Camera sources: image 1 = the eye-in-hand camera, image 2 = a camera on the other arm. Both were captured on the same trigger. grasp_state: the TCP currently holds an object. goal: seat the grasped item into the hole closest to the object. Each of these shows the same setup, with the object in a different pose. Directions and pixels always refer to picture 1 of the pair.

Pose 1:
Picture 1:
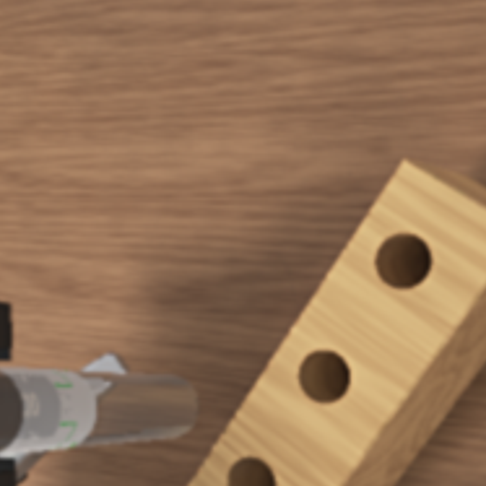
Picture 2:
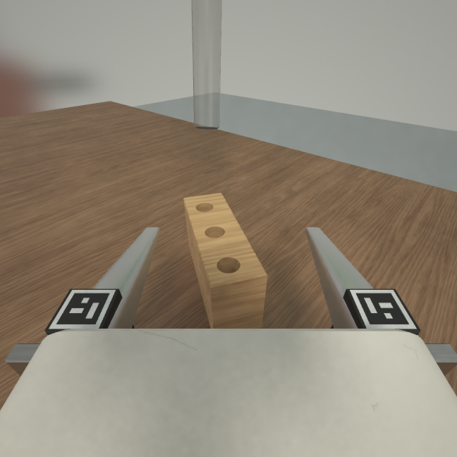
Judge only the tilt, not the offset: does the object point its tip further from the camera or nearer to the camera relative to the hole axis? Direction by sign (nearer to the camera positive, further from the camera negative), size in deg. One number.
-9
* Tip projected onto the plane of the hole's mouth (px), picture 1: (303, 387)
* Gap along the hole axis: 68.8 mm

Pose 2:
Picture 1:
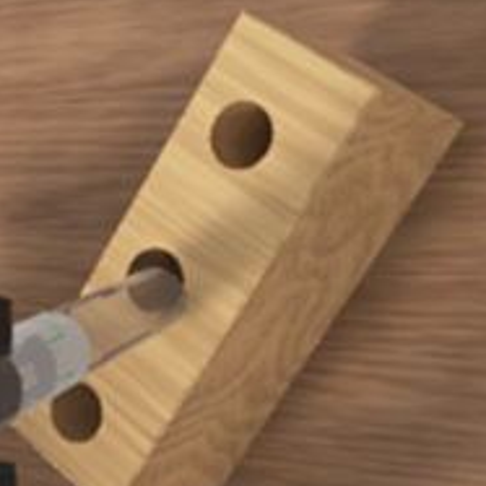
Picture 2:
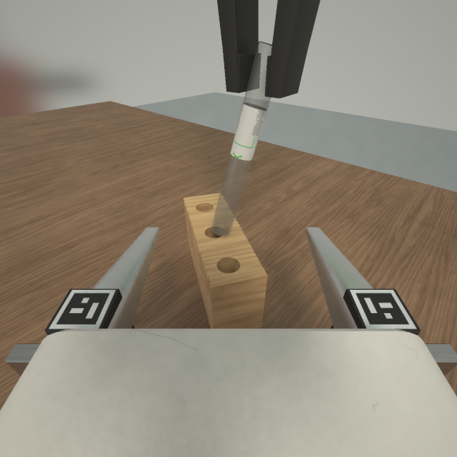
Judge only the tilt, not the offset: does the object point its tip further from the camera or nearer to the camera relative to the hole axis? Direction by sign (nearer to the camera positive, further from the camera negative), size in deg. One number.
-11
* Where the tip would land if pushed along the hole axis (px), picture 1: (161, 298)
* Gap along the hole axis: 1.6 mm
